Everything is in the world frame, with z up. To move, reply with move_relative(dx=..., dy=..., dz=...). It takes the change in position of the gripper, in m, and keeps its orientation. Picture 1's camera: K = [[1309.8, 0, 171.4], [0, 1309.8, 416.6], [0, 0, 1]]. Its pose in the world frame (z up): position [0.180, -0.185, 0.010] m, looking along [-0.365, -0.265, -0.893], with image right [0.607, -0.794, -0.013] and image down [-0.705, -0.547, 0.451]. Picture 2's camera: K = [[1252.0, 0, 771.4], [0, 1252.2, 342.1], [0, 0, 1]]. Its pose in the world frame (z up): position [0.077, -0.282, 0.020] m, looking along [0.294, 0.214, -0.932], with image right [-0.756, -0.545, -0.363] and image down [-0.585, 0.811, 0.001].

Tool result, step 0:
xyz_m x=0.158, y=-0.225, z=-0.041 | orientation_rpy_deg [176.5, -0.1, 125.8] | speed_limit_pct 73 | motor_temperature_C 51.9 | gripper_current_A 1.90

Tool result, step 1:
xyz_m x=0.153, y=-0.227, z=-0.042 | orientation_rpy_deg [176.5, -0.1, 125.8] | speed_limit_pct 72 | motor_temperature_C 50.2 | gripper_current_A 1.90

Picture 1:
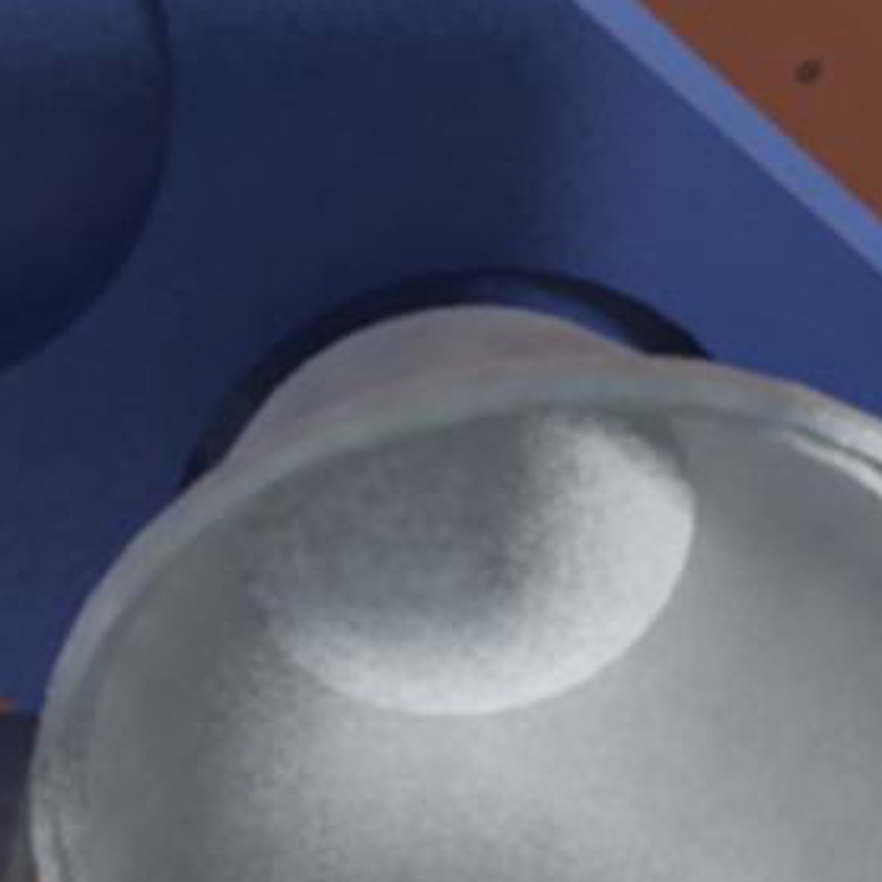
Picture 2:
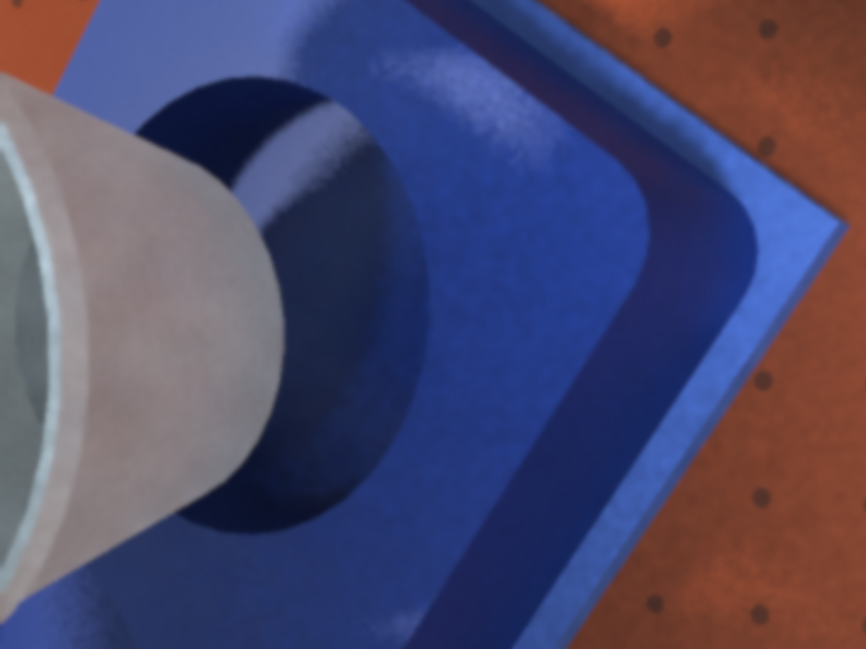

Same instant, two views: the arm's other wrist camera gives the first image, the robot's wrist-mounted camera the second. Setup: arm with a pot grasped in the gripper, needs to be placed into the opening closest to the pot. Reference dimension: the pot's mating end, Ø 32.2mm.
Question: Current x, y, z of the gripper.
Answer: x=0.153, y=-0.227, z=-0.042
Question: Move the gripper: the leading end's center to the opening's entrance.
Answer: move_relative(dx=-0.003, dy=-0.005, dz=-0.006)
